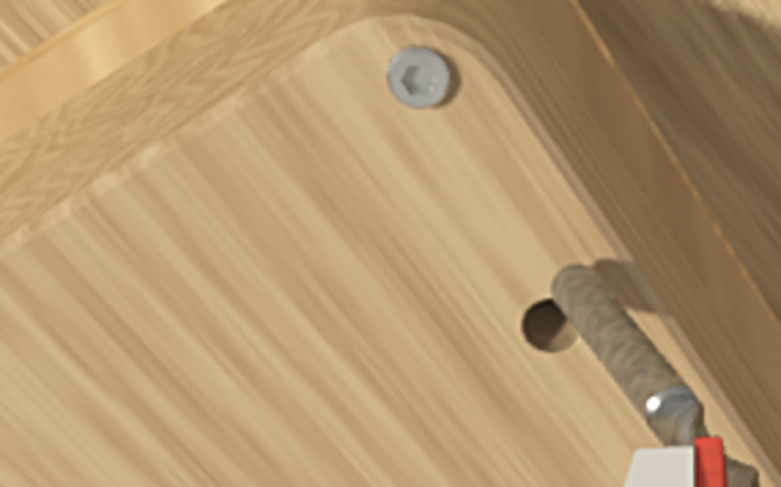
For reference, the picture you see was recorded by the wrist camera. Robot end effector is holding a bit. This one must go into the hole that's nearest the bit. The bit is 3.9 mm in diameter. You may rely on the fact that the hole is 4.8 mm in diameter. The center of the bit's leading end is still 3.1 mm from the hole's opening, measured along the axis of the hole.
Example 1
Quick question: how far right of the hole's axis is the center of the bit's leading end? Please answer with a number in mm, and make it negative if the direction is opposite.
2.3

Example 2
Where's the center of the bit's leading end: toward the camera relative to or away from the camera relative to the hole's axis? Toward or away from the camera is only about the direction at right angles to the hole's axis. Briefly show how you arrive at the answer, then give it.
Leading end at [573, 285], hole at [552, 326]
Gap along the axis ≈ 3.1 mm
Pushed straight in, it lands at [570, 270]
Its miss has a component of 52.6 px toward the camera
Scale that way ≈ 11.48 px/mm
Offset = 52.6 / 11.48 = 4.6 mm
=> Toward

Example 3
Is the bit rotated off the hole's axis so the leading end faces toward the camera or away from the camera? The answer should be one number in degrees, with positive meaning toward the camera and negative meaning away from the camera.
2

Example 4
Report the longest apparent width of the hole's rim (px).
60

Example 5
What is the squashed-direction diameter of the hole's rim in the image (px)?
54

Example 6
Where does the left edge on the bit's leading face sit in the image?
[549, 291]

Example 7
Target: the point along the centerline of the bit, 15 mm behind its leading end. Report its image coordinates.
[634, 363]

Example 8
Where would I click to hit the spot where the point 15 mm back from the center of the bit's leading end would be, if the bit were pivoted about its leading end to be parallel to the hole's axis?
[590, 366]
